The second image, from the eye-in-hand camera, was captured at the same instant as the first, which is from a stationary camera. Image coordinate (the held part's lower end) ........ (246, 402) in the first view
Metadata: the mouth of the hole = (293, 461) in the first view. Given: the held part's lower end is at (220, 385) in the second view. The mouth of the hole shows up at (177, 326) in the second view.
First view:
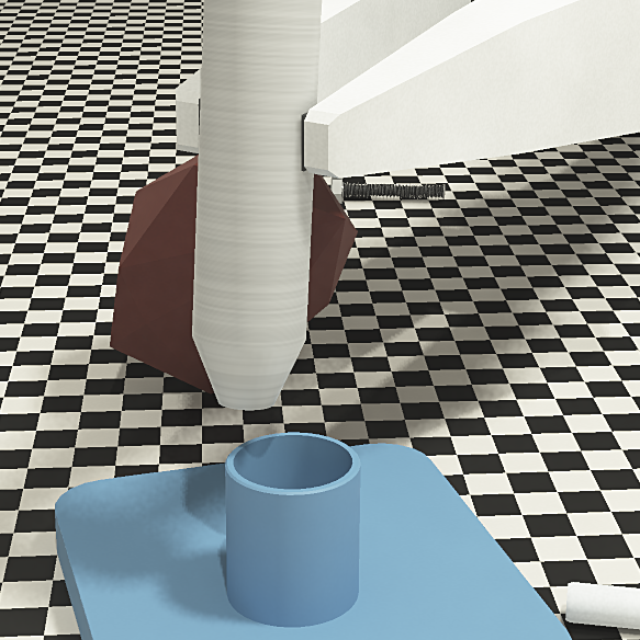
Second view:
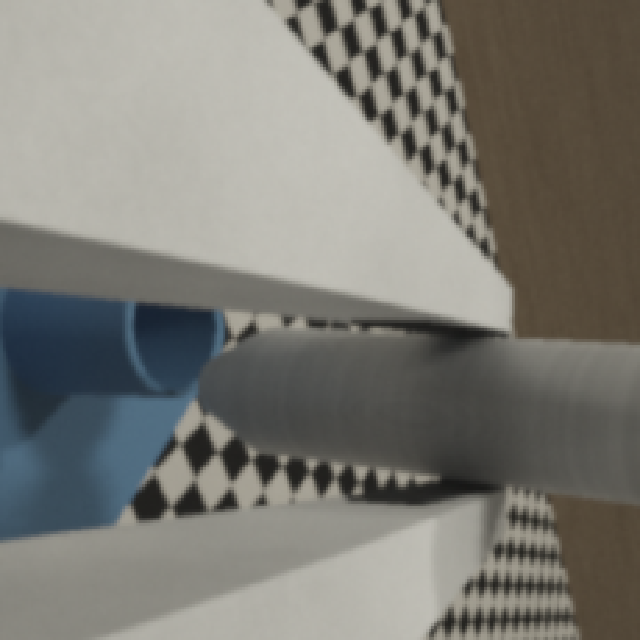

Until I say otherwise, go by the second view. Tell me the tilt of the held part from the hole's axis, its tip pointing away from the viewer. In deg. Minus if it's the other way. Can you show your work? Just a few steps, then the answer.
If it were straight, the held part would be seen about 53° from end-on
It's seen about 44° from end-on
Its tail end leans 53 - 44 = 9° toward the viewer, so its tip points away from the viewer
Final answer: 9

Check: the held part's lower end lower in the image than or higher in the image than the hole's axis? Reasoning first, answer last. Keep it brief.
Tip at (220, 385), hole at (177, 326)
Gap along the axis ≈ 10.2 mm
Pushed straight in, it lands at (175, 384)
Its miss has a component of 58.3 px toward the bottom of the picture
Scale that way ≈ 5.38 px/mm
Offset = 58.3 / 5.38 = 10.8 mm
Final answer: Lower

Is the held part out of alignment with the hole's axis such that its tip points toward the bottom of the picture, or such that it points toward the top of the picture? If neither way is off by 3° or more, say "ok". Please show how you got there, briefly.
Tip at (220, 385)
50 mm back along its center line: (448, 406)
If it were straight, that would be at (473, 392)
The difference has a component of 13.1 px toward the bottom of the picture
At about 6.23 px/mm, that's 13.1 / 6.23 = 2.1 mm
Its tail end leans asin(2.1 / 50) = 2° that way, so its tip points toward the top of the picture
Final answer: ok

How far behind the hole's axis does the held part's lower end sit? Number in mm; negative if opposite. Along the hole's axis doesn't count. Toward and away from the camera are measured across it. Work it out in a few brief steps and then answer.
The second view: tip at (220, 385), hole at (177, 326)
The first view: tip at (246, 402), hole at (293, 461)
Let g be the gap along the axis, d the offset away from the second view's camera, and s the offset downward in the second view
s ≈ 10.8 mm
In the second view it looks 7.5 mm out along the axis: 0.78 g + 0.63 d - 0.02 s = 7.5
In the first view it looks 11.6 mm out along the axis: 0.89 g - 0.39 d + 0.22 s = 11.6
Solving: g = 10.2 mm, d = -0.4 mm
Final answer: -0.4

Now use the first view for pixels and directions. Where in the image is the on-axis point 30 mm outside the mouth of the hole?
(293, 320)

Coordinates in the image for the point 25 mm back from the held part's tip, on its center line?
(251, 279)

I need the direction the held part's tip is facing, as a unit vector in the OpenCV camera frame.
[-0.05, 0.99, 0.16]

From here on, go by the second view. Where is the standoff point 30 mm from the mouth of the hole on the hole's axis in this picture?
(316, 326)

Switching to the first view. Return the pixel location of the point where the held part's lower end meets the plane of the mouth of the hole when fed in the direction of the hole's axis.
(246, 448)

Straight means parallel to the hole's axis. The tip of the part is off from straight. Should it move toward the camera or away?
away

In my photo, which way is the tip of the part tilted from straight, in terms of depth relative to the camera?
Toward the camera

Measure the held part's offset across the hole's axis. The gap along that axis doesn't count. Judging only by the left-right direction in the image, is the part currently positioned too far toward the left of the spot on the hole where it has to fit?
Yes

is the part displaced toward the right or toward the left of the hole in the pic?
toward the left
